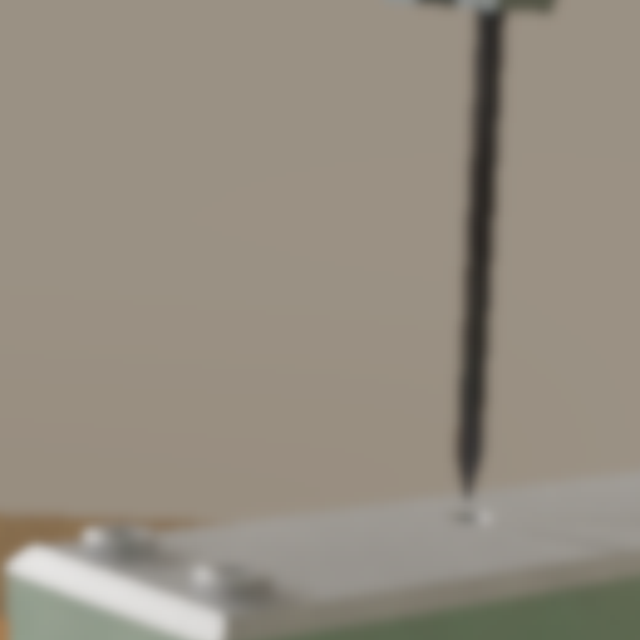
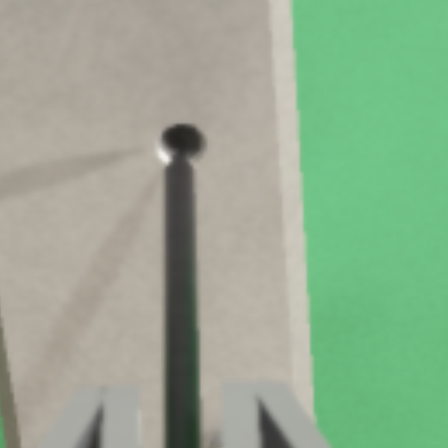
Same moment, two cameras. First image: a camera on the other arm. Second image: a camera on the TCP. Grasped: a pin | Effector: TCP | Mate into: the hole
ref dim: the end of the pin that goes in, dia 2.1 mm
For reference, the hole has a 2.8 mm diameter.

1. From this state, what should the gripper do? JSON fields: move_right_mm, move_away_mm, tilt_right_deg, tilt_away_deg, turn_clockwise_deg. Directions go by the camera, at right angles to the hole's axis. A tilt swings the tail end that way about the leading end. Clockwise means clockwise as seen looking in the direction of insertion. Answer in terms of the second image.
{"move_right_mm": 0.2, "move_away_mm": 0.3, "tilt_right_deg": 0, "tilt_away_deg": 1, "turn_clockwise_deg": 0}
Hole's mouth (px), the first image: [468, 516]
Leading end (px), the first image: [467, 501]
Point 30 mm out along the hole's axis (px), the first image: [494, 62]
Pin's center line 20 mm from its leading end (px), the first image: [481, 205]
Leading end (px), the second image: [178, 149]
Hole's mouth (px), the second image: [181, 144]
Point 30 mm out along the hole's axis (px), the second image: [184, 425]
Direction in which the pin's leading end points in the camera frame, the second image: [0.03, -0.61, 0.79]
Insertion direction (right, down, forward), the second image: [0.03, -0.62, 0.79]
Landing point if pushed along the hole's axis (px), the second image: [178, 140]
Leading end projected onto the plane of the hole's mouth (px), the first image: [466, 517]
